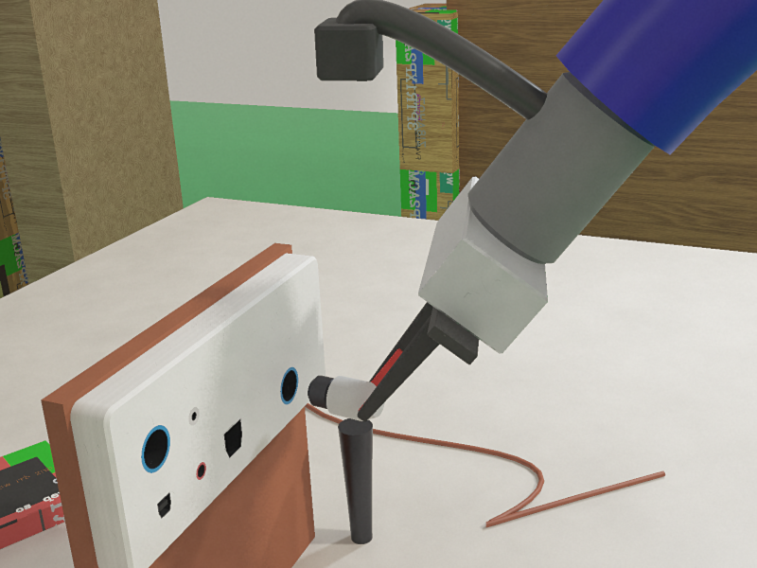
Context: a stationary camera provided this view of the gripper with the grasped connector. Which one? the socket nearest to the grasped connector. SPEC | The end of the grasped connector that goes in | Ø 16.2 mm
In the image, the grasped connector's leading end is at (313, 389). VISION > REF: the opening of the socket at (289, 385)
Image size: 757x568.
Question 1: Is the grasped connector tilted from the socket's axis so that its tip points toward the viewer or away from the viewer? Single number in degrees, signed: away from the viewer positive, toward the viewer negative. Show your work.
Tip at (313, 389)
30 mm back along its center line: (364, 401)
If it were straight, that would be at (366, 398)
The difference has a component of 2.0 px toward the viewer
At about 0.74 px/mm, that's 2.0 / 0.74 = 2.7 mm
Its tail end leans asin(2.7 / 30) = 5° that way, so its tip points away from the viewer
Final answer: 5
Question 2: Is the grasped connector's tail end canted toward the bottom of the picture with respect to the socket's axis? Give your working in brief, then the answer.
Tip at (313, 389)
30 mm back along its center line: (364, 401)
If it were straight, that would be at (366, 398)
The difference has a component of 2.7 px toward the bottom of the picture
At about 2.01 px/mm, that's 2.7 / 2.01 = 1.3 mm
Its tail end leans asin(1.3 / 30) = 2° that way, so its tip points toward the top of the picture
Final answer: Yes
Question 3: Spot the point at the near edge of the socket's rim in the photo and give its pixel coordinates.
(282, 384)
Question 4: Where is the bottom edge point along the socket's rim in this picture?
(286, 401)
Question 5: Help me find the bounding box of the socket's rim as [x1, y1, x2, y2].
[281, 370, 296, 401]
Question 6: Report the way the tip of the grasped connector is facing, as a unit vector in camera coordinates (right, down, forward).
[-0.88, -0.14, 0.46]
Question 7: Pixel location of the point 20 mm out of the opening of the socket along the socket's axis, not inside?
(323, 391)
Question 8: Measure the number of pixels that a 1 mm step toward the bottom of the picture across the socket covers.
1.9
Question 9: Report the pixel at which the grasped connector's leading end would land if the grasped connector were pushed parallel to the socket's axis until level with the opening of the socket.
(289, 385)
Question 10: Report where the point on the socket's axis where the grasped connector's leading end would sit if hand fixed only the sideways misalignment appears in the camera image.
(313, 389)
